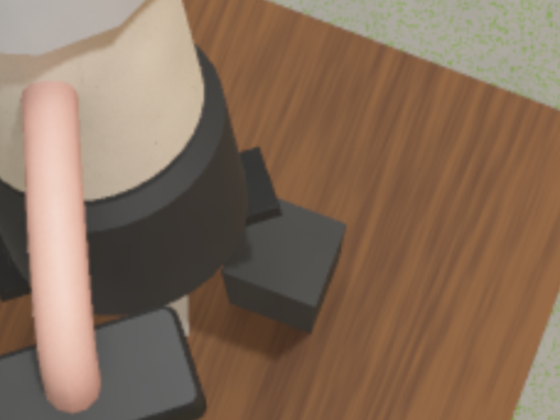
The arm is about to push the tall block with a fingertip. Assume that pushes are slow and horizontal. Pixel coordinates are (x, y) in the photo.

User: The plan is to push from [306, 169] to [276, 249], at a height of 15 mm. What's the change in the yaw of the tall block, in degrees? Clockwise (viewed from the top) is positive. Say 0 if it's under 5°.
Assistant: -20
